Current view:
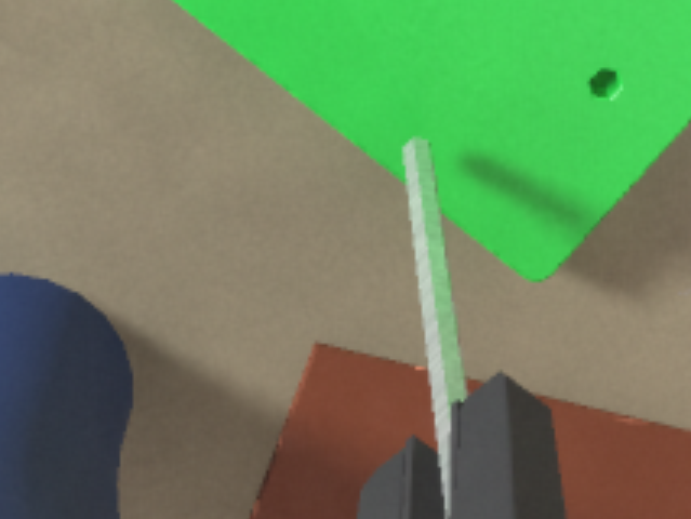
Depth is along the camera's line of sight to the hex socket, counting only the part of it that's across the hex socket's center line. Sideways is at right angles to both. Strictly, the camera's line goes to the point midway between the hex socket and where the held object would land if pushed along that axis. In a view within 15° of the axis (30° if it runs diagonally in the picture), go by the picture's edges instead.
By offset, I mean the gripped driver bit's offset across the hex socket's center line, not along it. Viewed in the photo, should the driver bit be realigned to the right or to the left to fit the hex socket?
Right
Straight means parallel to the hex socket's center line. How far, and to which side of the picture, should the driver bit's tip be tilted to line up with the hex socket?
5° to the left
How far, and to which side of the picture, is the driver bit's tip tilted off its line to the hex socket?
5° to the right
